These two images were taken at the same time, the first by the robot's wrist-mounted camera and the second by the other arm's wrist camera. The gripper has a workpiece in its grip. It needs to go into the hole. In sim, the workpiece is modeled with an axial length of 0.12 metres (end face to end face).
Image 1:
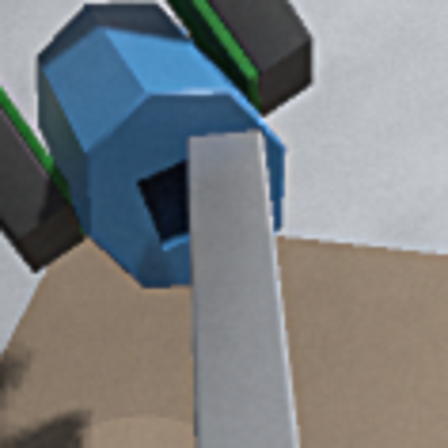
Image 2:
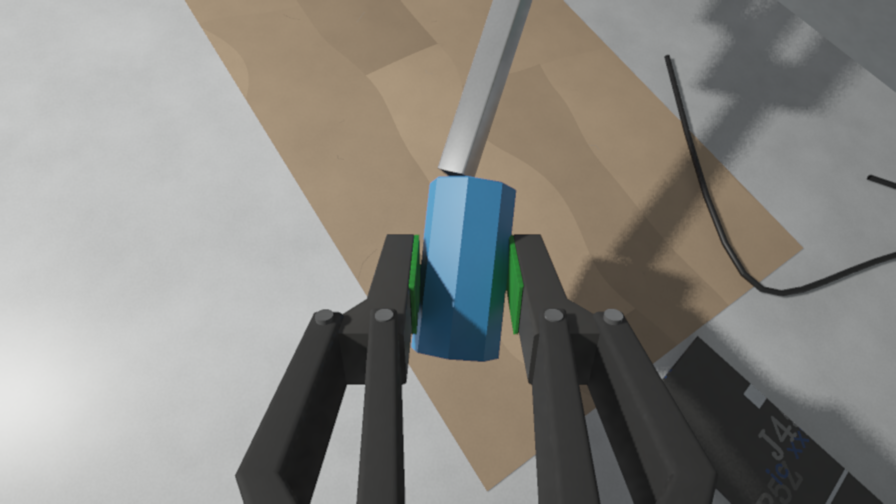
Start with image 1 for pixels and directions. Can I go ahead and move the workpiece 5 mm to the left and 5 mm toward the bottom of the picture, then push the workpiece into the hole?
No. Swing the workpiece's rear end 10 degrees to the right and 6 degrees toward the top of the picture, pivoting on its leading end. Turn it 15 degrees anticlockwise, as seen from its rear end. Then make that move, and push it straight in.
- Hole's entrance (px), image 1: x=185, y=200
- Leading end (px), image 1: x=227, y=169
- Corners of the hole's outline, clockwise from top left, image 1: x=135, y=181, x=207, y=149, x=235, y=218, x=164, y=250
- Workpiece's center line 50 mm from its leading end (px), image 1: x=240, y=344
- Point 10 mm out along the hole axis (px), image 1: x=200, y=223
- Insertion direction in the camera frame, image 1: [-0.19, -0.47, 0.86]
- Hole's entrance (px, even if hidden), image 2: x=474, y=186
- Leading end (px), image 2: x=455, y=175
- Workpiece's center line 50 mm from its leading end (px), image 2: x=501, y=37
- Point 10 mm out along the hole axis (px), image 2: x=477, y=157
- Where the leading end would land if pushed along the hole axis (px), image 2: x=454, y=183
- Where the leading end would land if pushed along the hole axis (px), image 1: x=223, y=164
